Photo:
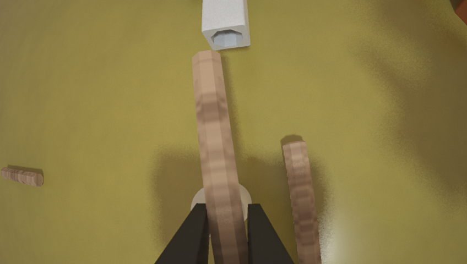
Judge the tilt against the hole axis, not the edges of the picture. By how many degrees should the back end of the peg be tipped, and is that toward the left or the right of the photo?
5.2°, toward the left.

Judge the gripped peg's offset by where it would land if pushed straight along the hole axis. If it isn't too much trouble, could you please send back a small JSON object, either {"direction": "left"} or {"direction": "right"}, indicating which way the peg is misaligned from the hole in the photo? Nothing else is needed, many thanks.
{"direction": "left"}

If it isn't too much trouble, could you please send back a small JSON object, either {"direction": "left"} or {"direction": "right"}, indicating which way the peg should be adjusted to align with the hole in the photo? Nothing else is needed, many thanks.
{"direction": "right"}

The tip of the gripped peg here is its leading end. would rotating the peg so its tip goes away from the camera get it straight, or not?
no

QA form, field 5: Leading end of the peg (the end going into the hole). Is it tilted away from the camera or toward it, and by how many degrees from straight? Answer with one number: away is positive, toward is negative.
8.3°
